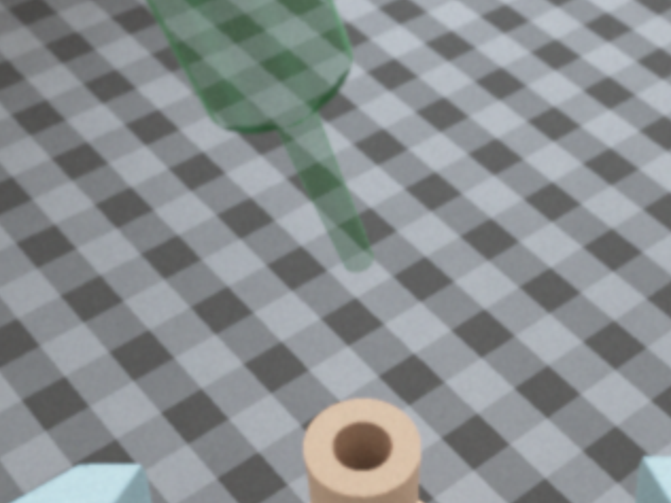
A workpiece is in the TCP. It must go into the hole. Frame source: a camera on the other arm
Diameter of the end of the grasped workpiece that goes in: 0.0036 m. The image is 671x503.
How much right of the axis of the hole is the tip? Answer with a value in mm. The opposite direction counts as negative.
0.3
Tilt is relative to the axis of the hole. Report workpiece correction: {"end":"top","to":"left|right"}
{"end":"top","to":"right"}
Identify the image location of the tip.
(359, 261)
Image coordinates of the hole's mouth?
(362, 446)
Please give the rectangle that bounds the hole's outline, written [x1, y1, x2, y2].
[332, 421, 392, 471]
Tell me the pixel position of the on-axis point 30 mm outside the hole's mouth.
(356, 262)
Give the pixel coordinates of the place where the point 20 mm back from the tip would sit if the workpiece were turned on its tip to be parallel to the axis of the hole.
(353, 65)
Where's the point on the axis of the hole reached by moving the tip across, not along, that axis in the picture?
(356, 262)
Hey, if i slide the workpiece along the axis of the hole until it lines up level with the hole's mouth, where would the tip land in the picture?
(364, 444)
